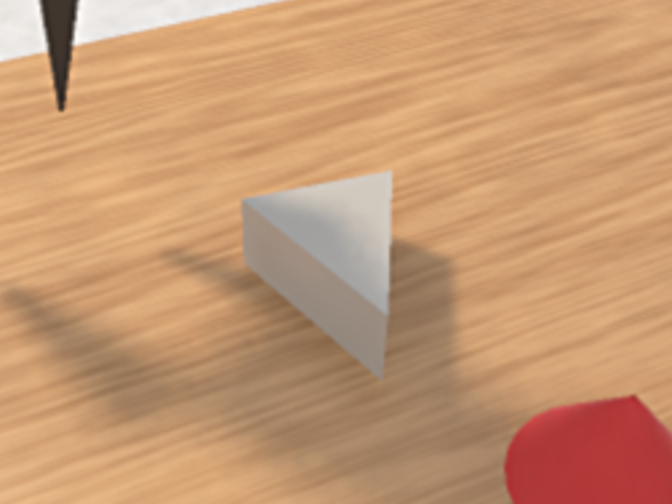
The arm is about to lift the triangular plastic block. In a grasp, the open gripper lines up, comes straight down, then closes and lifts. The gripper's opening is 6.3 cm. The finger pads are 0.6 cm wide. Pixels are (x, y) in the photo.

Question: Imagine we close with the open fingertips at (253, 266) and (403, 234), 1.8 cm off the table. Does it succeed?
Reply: Yes.
